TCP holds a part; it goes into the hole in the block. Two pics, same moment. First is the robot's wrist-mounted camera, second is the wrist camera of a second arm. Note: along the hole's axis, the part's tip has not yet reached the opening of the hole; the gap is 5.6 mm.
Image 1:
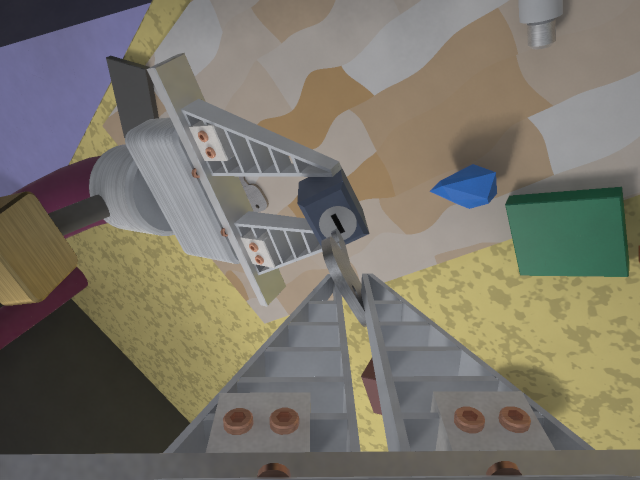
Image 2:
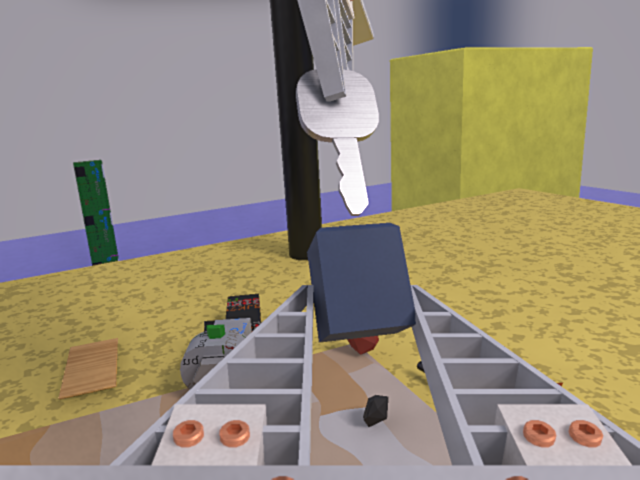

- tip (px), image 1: [336, 232]
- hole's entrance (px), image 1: [337, 223]
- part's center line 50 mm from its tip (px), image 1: [352, 300]
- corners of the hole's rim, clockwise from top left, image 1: [330, 215], [335, 213], [345, 231], [340, 234]
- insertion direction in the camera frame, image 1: [-0.02, -0.40, 0.92]
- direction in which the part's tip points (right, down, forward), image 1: [-0.05, -0.39, 0.92]
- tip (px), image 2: [355, 214]
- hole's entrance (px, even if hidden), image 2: [355, 234]
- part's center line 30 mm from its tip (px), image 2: [341, 127]
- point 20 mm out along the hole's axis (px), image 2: [345, 172]
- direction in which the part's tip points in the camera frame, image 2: [0.13, 0.94, -0.33]
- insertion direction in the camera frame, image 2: [0.13, 0.95, -0.29]
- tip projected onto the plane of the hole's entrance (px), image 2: [358, 232]
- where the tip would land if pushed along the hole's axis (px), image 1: [336, 226]
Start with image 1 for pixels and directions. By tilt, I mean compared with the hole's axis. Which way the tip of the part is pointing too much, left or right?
It points too much to the left.
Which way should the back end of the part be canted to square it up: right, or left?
It should be canted left.
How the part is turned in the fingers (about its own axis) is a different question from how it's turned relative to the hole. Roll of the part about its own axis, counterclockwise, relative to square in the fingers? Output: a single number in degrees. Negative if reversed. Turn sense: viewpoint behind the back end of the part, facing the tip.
30
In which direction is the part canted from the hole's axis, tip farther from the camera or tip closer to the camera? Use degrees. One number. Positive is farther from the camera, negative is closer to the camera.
1
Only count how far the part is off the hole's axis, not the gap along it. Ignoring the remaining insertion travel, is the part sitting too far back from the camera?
Yes.
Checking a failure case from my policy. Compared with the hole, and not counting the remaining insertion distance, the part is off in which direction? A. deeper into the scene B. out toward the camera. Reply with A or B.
A
